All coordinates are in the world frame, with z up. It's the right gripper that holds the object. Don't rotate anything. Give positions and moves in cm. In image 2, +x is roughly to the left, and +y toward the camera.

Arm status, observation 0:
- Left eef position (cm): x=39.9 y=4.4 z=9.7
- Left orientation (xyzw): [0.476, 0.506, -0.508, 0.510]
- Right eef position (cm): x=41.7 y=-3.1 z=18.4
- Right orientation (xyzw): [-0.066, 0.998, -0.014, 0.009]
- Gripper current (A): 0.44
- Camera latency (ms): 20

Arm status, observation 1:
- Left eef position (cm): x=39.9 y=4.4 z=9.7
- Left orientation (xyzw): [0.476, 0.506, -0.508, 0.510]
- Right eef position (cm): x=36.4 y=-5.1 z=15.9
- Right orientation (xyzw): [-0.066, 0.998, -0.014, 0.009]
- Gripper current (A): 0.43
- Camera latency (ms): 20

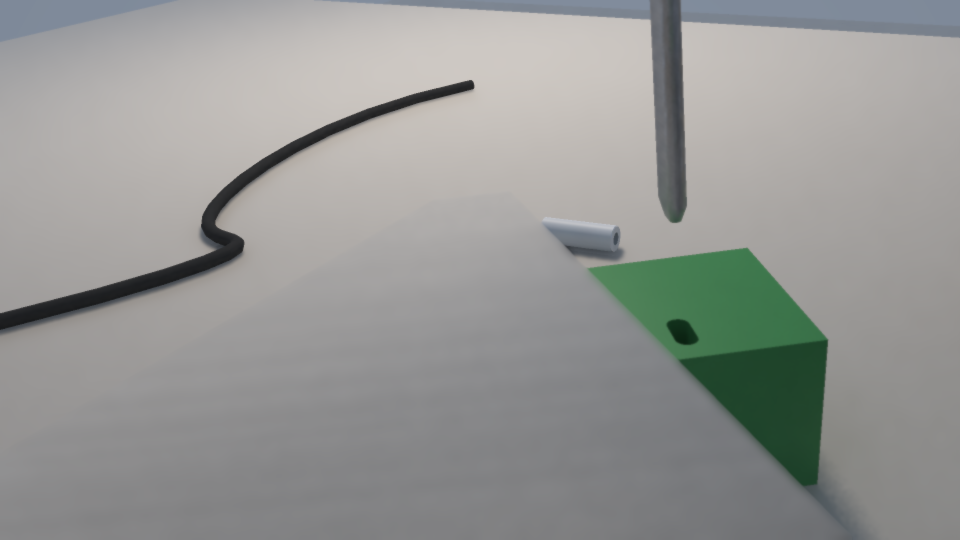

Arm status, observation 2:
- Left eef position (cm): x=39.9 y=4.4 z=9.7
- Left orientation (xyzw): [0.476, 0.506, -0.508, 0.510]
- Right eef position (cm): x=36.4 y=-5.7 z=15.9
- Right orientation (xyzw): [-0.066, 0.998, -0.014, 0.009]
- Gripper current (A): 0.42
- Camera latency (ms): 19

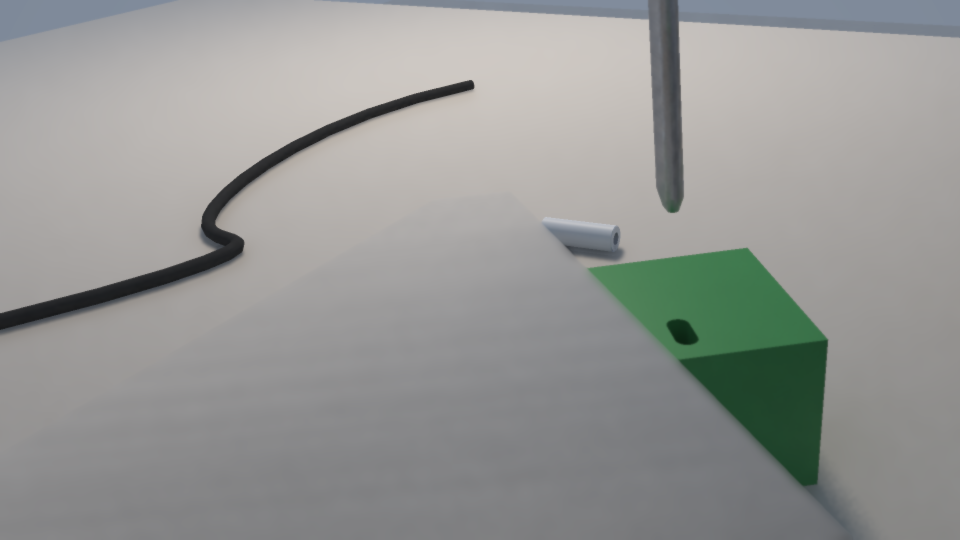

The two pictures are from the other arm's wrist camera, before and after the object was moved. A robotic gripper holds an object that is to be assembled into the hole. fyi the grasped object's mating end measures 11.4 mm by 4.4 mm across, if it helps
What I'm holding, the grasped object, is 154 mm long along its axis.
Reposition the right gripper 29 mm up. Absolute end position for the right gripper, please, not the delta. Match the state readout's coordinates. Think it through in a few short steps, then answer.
Now at x=36.4 y=-5.7 z=15.9
Move by x=0.0 y=0.0 z=2.9
x: 36.4 + 0.0 = 36.4
y: -5.7 + 0.0 = -5.7
z: 15.9 + 2.9 = 18.8
So: x=36.4 y=-5.7 z=18.8
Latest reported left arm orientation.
[0.476, 0.506, -0.508, 0.510]
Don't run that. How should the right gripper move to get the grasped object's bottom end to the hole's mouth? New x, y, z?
x=36.2 y=-5.0 z=13.0
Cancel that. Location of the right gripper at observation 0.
x=41.7 y=-3.1 z=18.4
